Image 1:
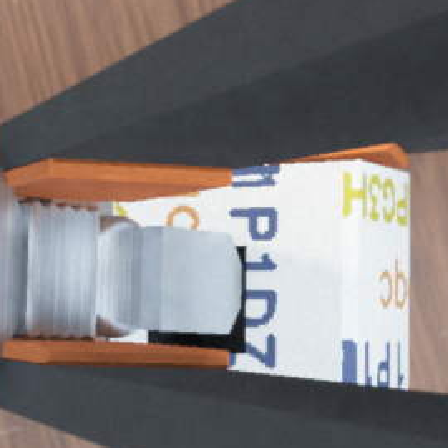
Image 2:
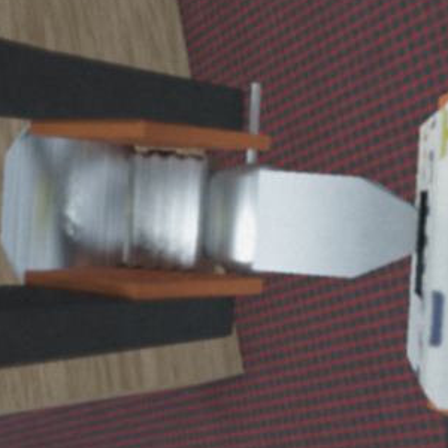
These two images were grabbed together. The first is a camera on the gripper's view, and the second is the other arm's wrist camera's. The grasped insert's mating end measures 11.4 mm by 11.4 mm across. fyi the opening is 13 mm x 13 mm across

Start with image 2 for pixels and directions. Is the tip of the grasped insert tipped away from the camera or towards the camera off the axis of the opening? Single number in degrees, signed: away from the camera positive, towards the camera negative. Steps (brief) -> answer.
If it were straight, the grasped insert would be seen about 85° from end-on
It's seen about 96° from end-on
Its tail end leans 96 - 85 = 11° away from the camera, so its tip points towards the camera
So: -11
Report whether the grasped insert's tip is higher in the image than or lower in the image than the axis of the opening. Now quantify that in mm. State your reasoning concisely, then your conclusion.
Tip at (419, 231), opening at (420, 243)
Gap along the axis ≈ 0.6 mm
Pushed straight in, it lands at (424, 231)
Its miss has a component of 12.4 px up in the image
Scale that way ≈ 8.37 px/mm
Offset = 12.4 / 8.37 = 1.5 mm
So: higher, 1.5 mm
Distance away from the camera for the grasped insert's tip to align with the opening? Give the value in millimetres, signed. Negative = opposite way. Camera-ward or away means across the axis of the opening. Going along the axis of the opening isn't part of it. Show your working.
Image 2: tip at (419, 231), opening at (420, 243)
Image 1: tip at (224, 285), opening at (195, 298)
Let g be the gap along the axis, d the offset away from image 2's camera, and s the offset downward in image 2
s ≈ -1.5 mm
In image 2 it looks 0.3 mm out along the axis: 1.0 g + 0.08 d = 0.3
In image 1 it looks -3.2 mm out along the axis: 0.46 g + 0.89 d - 0.05 s = -3.2
Solving: g = 0.6 mm, d = -4.0 mm
So: 4.0
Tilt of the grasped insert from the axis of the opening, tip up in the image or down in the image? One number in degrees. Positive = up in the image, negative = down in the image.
-1
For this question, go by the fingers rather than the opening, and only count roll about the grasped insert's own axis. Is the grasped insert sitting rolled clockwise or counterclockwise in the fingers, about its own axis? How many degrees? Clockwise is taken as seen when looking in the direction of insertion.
0 deg
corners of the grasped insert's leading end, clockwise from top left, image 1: (208, 266), (241, 266), (240, 306), (207, 305)
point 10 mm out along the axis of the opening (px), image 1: (154, 296)
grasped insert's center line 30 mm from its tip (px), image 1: (45, 271)
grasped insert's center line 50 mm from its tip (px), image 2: (28, 201)
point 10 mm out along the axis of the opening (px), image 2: (338, 238)
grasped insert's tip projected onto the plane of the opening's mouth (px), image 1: (226, 286)
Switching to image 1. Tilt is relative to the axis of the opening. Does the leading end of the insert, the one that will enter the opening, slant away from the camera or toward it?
toward
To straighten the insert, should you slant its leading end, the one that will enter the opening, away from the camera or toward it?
away
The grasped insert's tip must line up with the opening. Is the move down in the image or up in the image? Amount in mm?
down, 1.7 mm
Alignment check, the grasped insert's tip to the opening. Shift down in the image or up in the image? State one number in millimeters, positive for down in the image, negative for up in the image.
1.7
